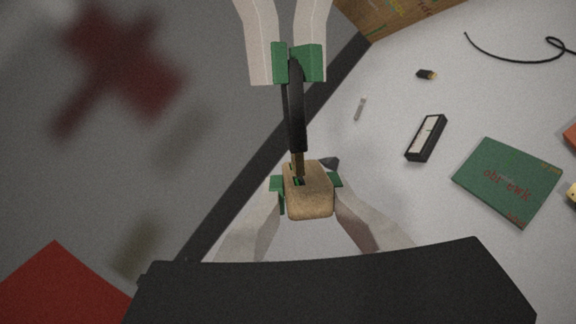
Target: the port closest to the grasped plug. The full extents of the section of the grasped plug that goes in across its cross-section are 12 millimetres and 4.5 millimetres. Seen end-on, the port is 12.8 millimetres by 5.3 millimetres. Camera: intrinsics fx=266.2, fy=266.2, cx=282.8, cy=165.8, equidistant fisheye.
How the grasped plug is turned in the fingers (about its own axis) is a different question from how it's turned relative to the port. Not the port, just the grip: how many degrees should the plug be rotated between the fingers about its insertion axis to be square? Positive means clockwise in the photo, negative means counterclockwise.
-28°
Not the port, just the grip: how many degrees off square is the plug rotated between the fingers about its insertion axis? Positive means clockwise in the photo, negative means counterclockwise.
28°
